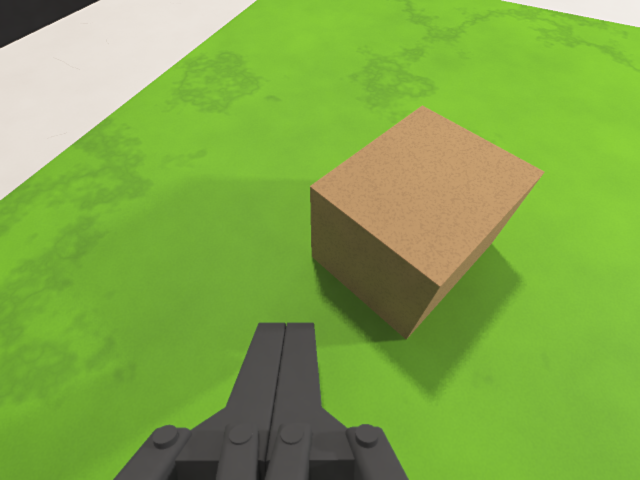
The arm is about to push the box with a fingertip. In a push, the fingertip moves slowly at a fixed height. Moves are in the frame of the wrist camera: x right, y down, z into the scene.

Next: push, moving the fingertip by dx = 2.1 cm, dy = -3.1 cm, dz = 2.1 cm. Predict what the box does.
It slides, and turns clockwise by about 15° (seen from above).
